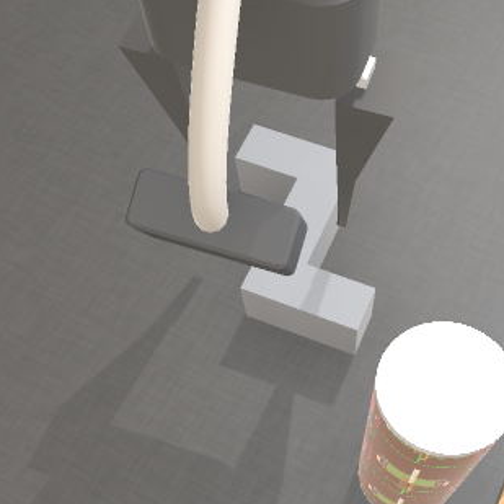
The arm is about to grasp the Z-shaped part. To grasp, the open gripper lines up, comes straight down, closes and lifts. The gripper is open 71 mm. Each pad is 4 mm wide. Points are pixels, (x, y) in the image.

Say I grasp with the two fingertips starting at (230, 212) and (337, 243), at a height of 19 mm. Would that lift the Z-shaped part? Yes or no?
Yes
